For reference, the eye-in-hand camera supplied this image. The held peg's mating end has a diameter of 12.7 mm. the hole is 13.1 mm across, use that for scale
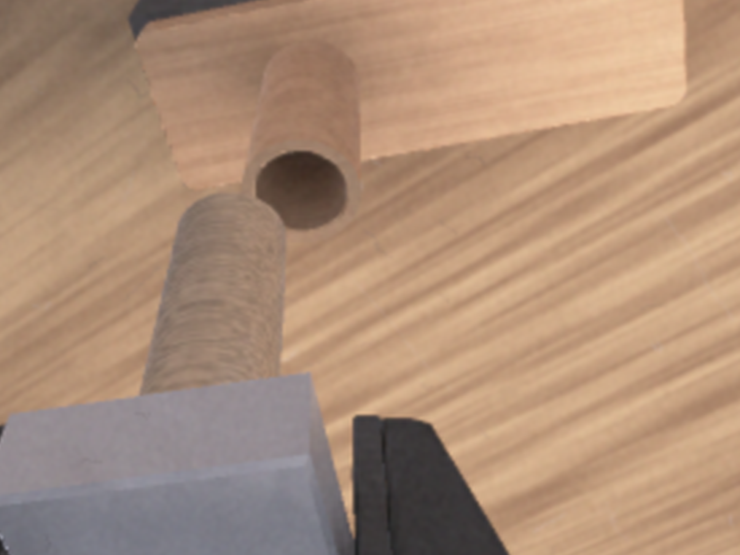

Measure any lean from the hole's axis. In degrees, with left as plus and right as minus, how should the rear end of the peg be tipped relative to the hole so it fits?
+2.2°
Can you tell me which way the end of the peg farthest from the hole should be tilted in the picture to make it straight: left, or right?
Left
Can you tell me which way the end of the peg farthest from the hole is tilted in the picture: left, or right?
Right
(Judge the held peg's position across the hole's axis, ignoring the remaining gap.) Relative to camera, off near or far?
Near
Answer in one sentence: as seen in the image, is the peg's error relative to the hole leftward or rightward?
Its error is leftward.
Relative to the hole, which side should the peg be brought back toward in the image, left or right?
Right
